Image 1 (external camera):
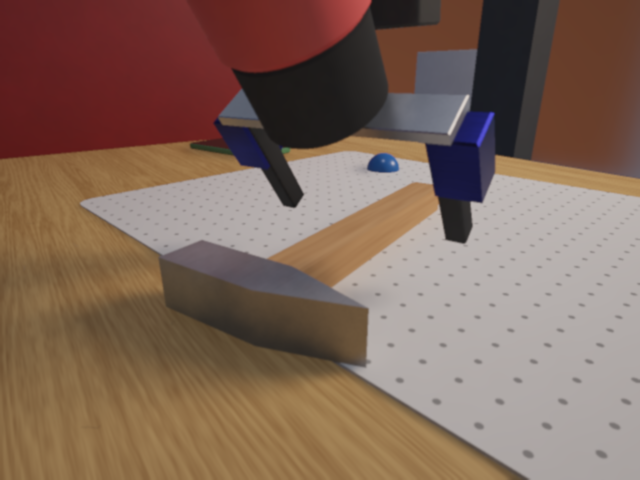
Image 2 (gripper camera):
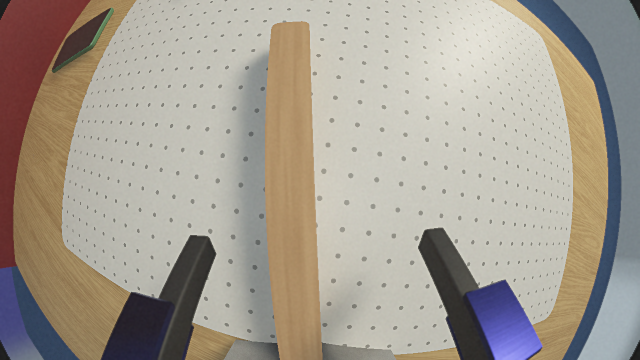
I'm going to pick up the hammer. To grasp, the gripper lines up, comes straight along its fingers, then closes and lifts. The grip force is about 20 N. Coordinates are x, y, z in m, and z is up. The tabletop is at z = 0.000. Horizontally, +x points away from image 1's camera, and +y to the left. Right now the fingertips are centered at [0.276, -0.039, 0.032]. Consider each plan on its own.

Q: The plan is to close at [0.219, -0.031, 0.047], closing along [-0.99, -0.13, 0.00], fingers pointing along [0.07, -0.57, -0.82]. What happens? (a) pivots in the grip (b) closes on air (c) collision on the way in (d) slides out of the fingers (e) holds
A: b

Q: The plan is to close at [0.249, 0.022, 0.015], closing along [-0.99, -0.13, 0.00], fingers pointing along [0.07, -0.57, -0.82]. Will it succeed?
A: No

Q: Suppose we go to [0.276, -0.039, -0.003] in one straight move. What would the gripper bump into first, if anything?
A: The table
